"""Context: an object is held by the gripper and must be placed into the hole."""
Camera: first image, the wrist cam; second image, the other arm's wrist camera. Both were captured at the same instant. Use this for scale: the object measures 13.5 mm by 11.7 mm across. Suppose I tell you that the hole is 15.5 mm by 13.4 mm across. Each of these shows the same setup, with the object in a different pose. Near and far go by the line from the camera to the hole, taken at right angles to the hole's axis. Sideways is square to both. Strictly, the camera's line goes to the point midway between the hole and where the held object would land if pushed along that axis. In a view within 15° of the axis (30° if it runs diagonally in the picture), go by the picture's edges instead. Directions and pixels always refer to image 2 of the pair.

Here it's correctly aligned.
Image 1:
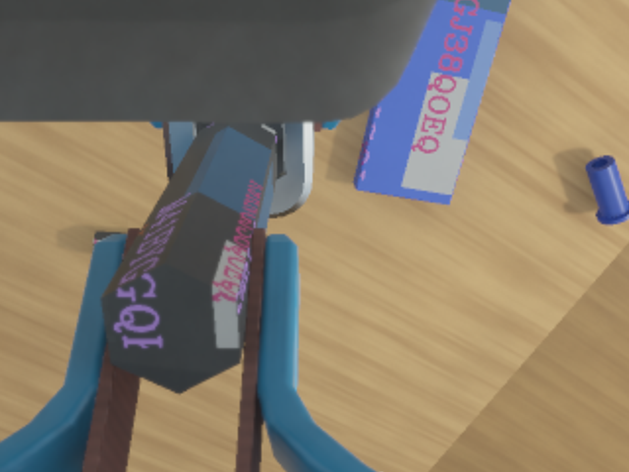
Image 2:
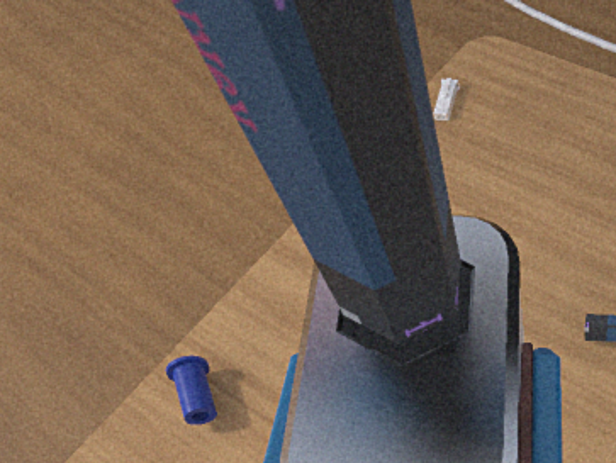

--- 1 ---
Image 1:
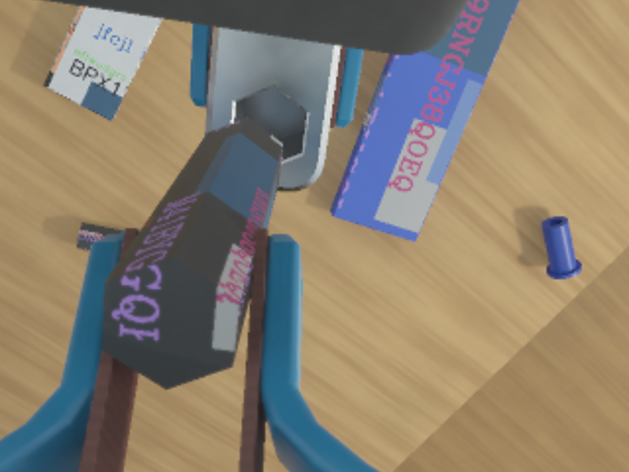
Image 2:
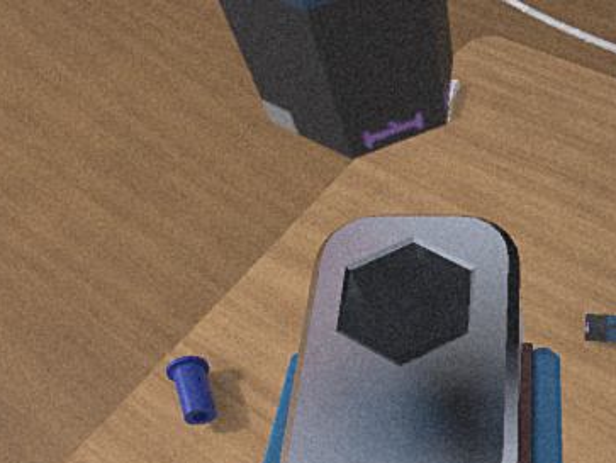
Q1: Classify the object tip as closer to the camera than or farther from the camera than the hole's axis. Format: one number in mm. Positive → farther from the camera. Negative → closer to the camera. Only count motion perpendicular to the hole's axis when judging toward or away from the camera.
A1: -0.8

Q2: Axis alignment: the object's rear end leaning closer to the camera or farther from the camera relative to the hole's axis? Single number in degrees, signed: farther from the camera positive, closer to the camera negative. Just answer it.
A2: 2

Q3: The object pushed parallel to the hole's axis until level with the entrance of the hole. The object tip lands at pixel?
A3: (428, 298)

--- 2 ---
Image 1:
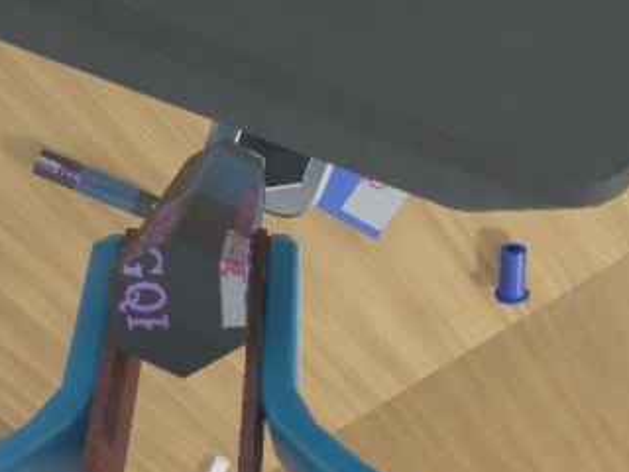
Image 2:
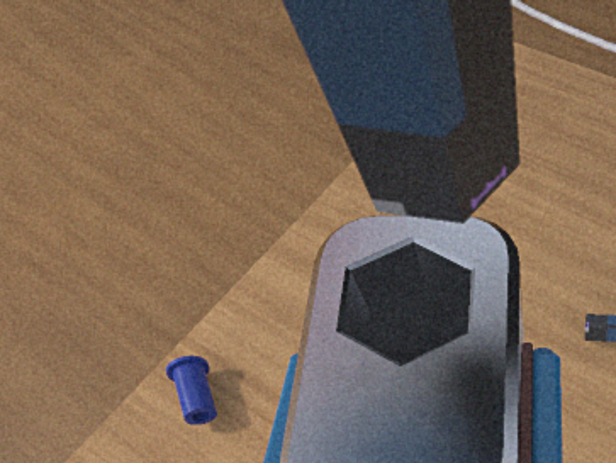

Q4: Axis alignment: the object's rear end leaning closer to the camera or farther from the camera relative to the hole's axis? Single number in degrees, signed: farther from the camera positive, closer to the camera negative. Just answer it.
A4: -7

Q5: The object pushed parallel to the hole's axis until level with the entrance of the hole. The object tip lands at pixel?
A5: (463, 294)

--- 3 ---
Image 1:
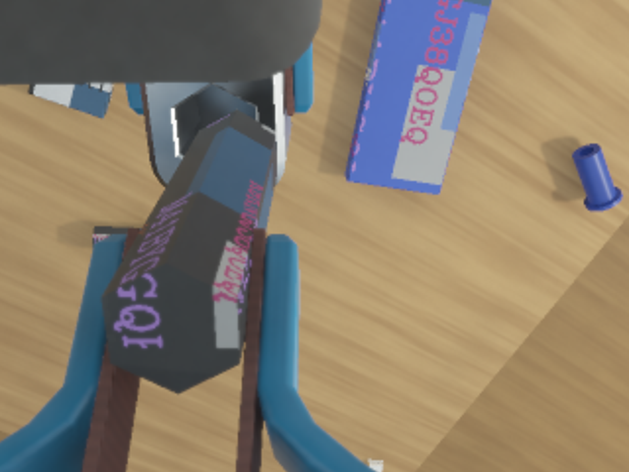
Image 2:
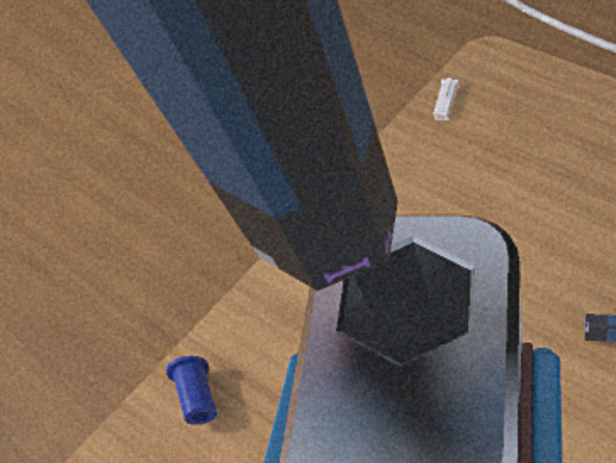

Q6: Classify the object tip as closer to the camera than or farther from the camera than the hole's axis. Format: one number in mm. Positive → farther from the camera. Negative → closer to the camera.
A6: 2.3

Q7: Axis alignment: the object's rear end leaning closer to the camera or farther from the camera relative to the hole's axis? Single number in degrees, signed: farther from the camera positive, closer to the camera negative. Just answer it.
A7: 0

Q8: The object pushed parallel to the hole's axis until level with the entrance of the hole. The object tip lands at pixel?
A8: (361, 295)
